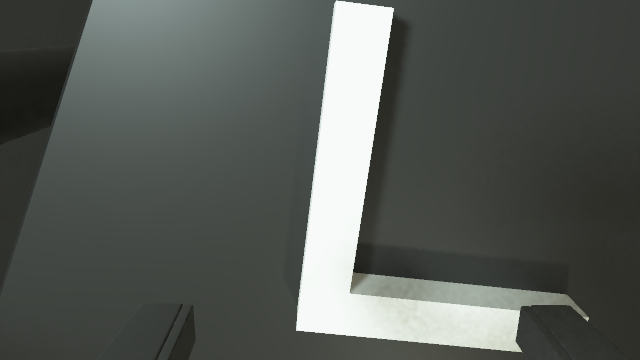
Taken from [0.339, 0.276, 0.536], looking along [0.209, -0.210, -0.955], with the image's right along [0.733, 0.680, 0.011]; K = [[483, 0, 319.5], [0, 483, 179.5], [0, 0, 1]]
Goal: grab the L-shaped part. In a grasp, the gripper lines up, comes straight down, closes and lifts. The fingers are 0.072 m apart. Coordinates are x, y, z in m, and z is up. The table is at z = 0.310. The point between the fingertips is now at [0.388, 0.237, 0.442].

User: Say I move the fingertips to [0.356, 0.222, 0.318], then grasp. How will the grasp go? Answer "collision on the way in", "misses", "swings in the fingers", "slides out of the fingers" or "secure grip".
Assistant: collision on the way in

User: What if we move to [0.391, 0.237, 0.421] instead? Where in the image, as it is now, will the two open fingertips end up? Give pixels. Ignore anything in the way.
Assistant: [221, 280] and [490, 281]

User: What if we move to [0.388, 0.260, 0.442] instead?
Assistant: [261, 253] and [598, 255]

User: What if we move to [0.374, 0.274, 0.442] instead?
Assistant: [255, 160] and [613, 163]

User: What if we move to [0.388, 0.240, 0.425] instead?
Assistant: [219, 274] and [499, 275]
